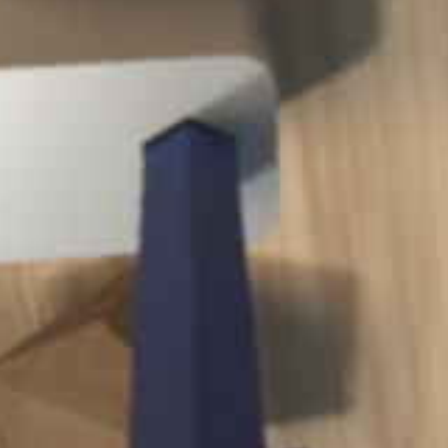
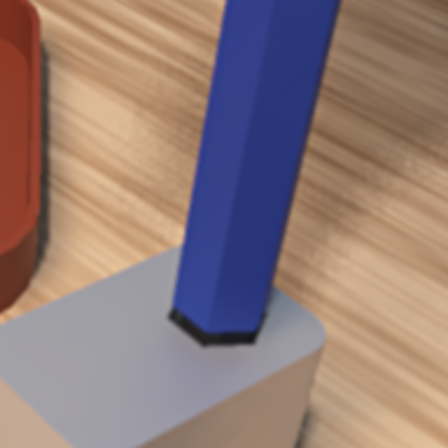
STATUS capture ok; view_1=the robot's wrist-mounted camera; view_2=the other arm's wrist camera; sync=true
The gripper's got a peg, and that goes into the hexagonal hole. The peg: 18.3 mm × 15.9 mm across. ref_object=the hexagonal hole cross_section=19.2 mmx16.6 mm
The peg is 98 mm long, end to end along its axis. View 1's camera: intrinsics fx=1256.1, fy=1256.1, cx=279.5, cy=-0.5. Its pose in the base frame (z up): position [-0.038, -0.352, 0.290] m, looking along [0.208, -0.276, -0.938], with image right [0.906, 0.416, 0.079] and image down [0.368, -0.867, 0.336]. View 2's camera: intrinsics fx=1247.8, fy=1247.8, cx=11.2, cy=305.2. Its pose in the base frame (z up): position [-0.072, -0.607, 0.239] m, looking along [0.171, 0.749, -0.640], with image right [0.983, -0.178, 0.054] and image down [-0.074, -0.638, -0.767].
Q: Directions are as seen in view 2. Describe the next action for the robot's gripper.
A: It's lined up and straight, so push it straight in.
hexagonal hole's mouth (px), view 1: (190, 165)
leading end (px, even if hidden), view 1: (191, 172)
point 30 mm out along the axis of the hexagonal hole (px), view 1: (192, 255)
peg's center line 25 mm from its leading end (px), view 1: (193, 248)
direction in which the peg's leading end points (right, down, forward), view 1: [-0.08, -0.34, 0.94]
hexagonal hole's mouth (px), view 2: (217, 316)
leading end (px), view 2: (220, 304)
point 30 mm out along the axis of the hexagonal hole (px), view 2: (245, 180)
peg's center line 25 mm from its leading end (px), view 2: (244, 191)
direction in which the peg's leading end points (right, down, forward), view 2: [-0.05, 0.77, 0.64]
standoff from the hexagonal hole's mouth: 2.7 mm
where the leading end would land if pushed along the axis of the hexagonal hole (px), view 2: (217, 316)
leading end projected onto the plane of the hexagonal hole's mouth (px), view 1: (190, 165)
